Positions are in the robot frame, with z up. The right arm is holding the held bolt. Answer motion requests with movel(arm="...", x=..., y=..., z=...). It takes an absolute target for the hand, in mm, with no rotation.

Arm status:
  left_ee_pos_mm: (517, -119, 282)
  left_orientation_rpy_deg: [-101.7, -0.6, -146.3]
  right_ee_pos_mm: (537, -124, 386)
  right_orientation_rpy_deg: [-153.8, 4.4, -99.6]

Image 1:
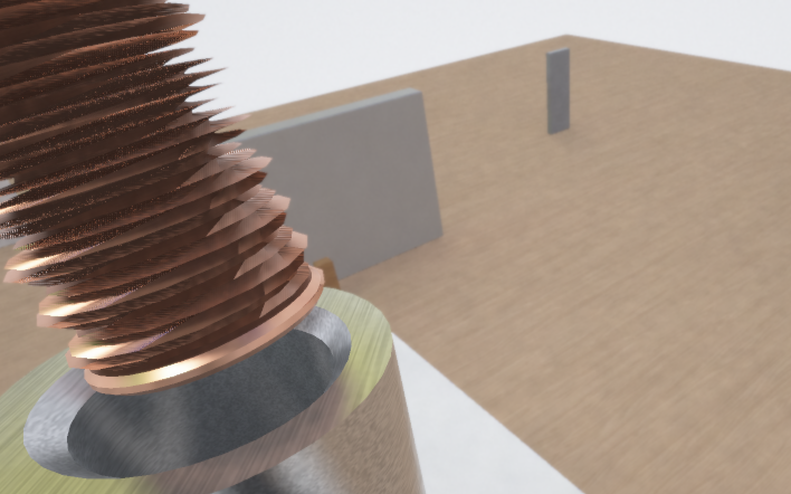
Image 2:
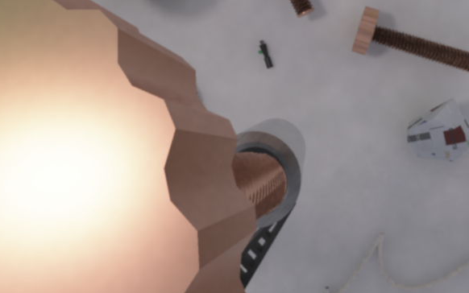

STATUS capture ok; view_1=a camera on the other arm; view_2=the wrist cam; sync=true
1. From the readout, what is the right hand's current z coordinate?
386 mm
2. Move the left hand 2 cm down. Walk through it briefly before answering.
Now at (517, -119, 282)
Move by (0, 0, -20)
x: 517 + 0 = 517
y: -119 + 0 = -119
z: 282 - 20 = 262
So: movel(arm="left", x=517, y=-119, z=262)
